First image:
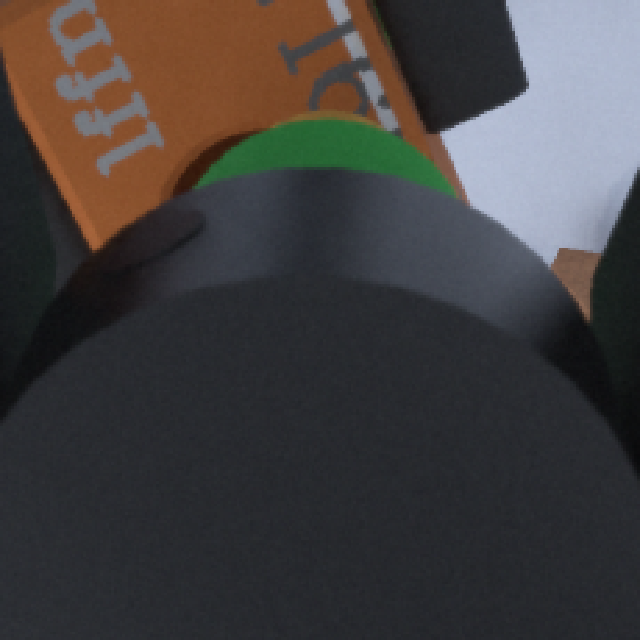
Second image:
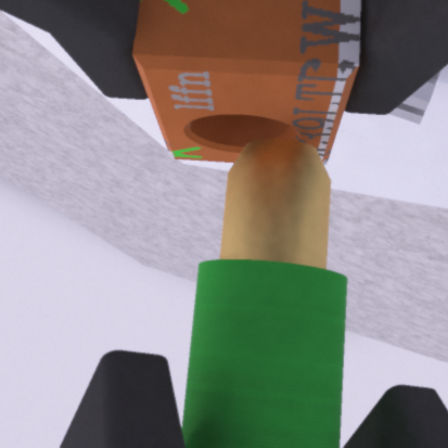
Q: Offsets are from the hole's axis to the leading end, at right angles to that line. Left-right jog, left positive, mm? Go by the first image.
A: 4 mm
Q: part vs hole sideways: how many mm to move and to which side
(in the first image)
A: 4 mm, left
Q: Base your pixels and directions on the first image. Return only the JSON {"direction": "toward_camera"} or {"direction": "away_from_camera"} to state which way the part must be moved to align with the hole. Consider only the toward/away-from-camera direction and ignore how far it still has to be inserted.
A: {"direction": "away_from_camera"}
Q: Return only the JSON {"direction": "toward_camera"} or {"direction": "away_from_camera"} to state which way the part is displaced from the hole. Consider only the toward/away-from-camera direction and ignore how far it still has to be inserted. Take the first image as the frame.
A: {"direction": "toward_camera"}
